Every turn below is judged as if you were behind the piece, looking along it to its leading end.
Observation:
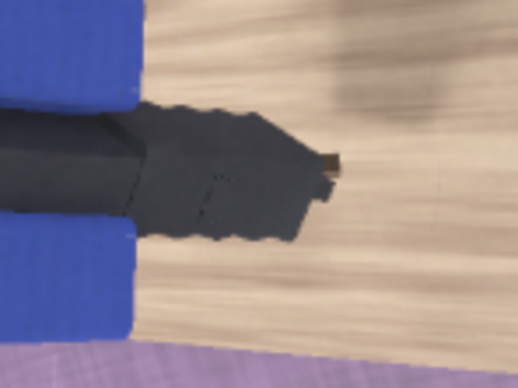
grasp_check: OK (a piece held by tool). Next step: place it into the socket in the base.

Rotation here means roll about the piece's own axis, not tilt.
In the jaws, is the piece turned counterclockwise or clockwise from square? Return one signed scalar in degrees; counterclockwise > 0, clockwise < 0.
-26
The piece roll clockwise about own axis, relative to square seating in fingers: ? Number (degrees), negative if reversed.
26
